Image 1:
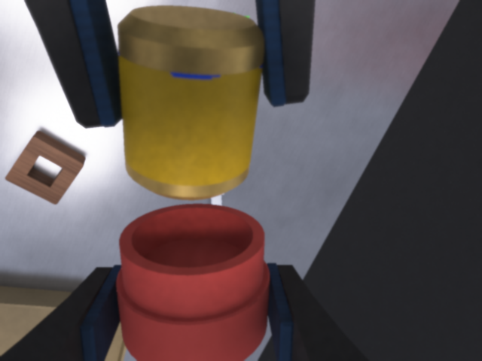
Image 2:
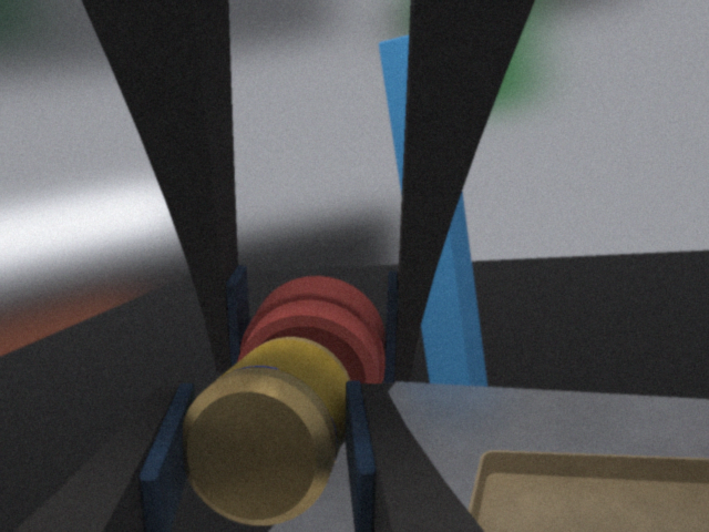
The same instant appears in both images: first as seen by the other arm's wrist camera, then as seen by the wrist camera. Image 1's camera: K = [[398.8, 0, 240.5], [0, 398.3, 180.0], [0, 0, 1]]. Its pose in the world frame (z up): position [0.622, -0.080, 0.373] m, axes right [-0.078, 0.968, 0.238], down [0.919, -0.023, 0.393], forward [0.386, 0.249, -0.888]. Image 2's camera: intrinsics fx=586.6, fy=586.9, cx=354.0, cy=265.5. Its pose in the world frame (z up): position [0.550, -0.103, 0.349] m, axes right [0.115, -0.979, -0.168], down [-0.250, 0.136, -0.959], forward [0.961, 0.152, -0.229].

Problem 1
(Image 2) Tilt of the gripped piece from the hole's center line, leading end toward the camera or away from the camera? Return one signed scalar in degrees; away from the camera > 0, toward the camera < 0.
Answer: 8.6
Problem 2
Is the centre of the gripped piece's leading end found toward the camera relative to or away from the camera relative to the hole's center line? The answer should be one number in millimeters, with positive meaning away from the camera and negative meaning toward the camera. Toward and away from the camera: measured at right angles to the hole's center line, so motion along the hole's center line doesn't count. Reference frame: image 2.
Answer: -6
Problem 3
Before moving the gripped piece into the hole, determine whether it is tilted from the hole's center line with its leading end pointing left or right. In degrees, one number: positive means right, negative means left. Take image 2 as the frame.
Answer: 6.9
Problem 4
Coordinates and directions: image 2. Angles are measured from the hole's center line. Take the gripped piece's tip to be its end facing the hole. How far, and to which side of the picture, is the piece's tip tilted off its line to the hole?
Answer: 6.9° to the right
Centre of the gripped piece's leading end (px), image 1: (188, 172)
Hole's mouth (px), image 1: (193, 233)
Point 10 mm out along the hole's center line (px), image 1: (192, 192)
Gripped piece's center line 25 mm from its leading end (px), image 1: (193, 38)
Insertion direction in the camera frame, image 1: [-0.02, 0.93, 0.37]
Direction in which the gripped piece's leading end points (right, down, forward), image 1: [-0.10, 0.85, 0.52]
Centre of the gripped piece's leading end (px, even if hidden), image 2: (295, 394)
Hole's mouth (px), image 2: (306, 382)
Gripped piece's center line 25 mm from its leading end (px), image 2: (257, 447)
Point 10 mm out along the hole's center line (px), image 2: (299, 405)
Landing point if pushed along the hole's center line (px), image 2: (306, 356)
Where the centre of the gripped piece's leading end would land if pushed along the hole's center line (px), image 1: (190, 248)
